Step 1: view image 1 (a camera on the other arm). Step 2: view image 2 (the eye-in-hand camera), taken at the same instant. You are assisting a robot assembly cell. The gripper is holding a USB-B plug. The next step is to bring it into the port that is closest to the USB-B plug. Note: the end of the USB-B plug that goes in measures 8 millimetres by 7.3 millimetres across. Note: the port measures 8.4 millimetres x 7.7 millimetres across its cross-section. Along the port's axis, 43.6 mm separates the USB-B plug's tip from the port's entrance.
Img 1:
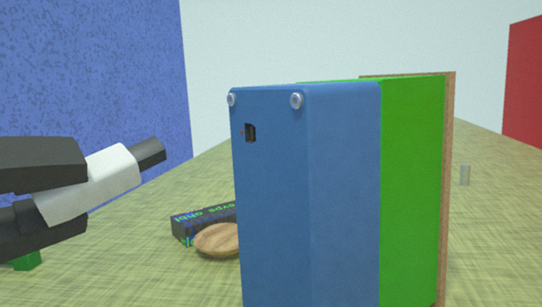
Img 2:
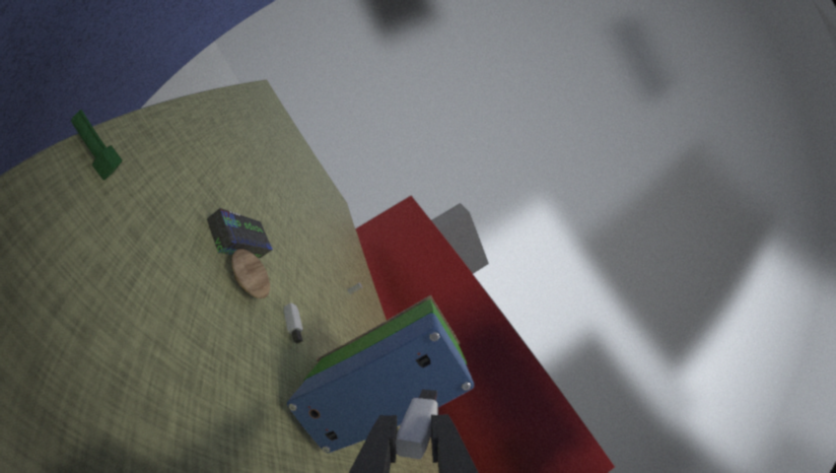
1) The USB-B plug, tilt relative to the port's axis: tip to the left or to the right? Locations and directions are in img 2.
right

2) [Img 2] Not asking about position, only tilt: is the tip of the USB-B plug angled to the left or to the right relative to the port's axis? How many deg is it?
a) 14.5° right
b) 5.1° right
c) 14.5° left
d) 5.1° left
a

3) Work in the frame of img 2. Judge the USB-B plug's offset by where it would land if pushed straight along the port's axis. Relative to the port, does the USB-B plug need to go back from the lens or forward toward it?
Forward toward the lens, 3 mm.

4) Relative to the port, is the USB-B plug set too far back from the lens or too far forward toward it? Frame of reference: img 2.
Too far back from the lens, 3 mm.

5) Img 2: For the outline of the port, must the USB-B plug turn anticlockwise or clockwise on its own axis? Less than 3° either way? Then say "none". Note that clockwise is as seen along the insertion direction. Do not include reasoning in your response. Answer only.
anticlockwise

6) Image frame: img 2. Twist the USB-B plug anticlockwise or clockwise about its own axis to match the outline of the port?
anticlockwise

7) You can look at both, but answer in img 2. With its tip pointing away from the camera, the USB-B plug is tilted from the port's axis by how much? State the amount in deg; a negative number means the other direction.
-6.9

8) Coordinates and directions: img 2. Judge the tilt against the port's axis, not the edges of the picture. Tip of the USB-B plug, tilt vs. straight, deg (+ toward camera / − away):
6.9°
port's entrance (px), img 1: x=250, y=133
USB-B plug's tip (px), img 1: x=161, y=148
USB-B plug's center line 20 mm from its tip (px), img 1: x=109, y=173
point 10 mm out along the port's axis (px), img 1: x=231, y=136
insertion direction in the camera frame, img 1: [0.77, -0.16, 0.62]
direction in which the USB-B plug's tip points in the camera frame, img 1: [0.73, -0.43, 0.53]
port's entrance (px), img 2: x=423, y=361
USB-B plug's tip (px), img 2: x=429, y=394
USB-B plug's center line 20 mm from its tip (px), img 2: x=421, y=417
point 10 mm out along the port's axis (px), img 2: x=424, y=367
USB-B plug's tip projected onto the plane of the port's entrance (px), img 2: x=426, y=365
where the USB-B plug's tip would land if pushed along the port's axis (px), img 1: x=254, y=133

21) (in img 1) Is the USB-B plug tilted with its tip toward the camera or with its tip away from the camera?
It's tilted 3.2° with its tip toward the camera.

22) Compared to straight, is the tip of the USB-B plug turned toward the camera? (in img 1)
Yes
